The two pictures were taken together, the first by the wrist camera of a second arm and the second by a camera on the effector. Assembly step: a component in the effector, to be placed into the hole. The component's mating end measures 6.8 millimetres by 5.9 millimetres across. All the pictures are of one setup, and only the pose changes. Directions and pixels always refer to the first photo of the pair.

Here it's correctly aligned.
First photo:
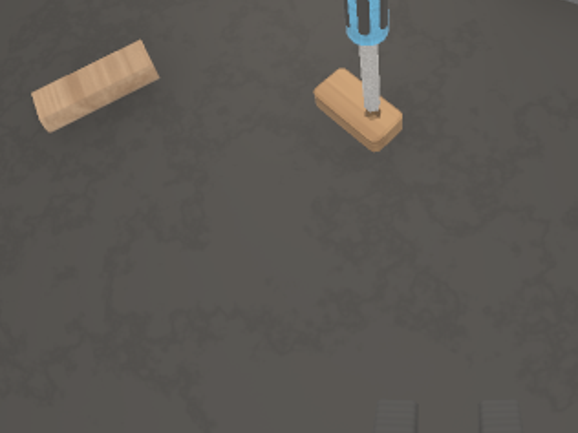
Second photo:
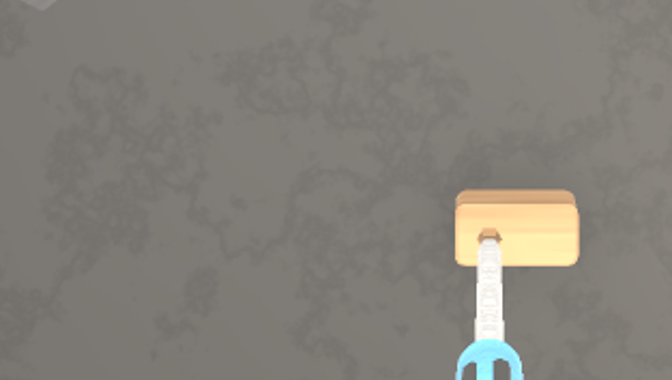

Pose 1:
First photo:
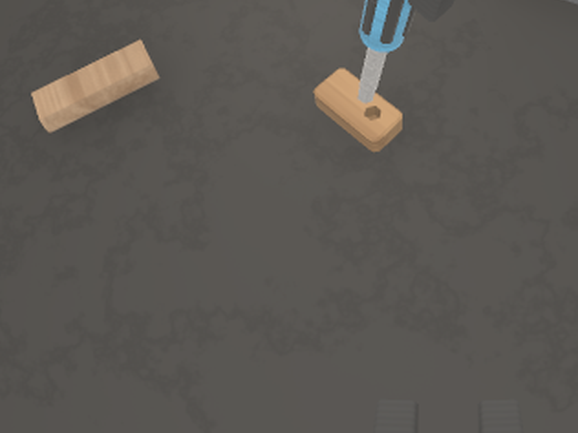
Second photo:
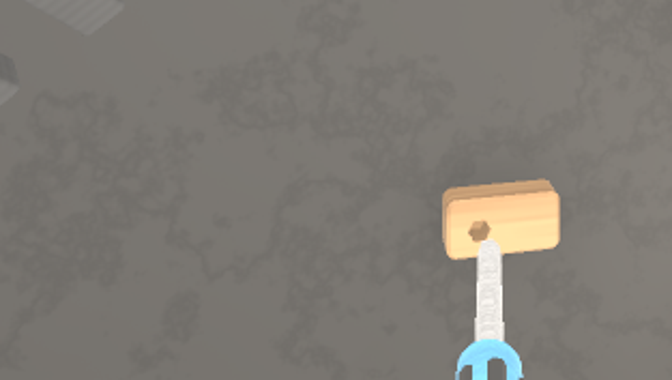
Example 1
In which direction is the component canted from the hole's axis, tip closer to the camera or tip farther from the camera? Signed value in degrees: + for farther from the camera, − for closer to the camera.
9

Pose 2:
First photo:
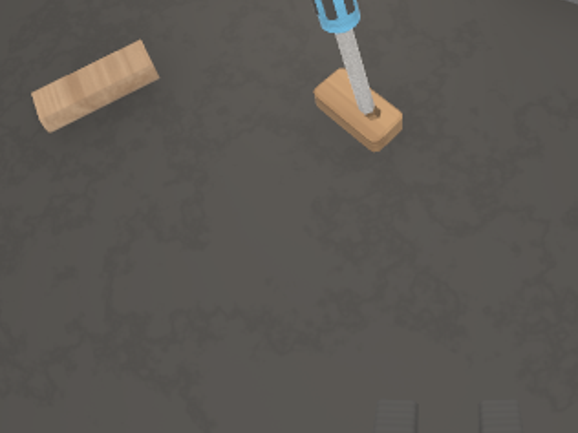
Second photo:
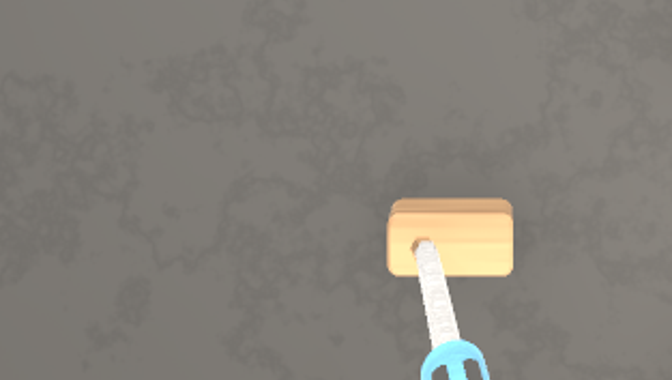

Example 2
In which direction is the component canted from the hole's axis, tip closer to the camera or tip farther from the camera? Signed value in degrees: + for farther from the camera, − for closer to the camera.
-9

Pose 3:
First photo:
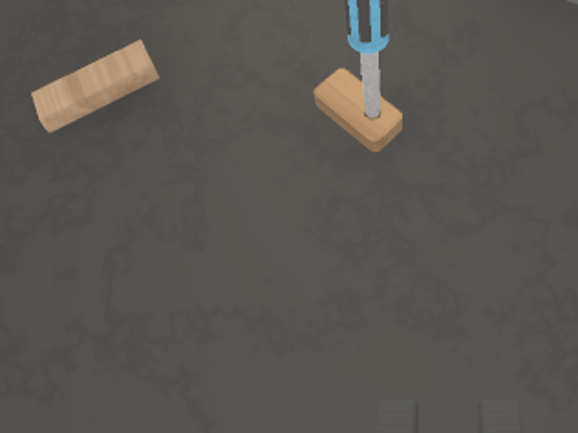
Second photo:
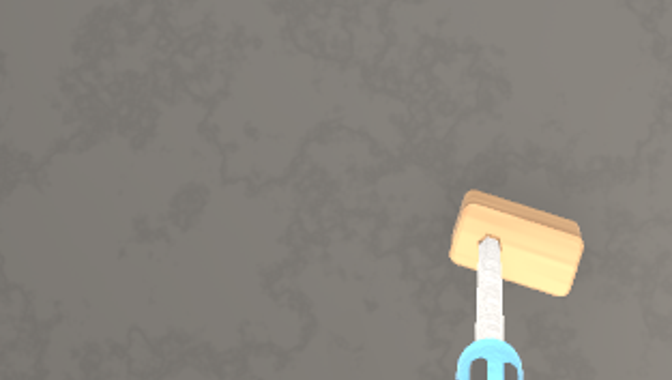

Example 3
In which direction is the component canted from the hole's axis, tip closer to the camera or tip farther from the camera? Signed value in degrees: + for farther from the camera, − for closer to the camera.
0
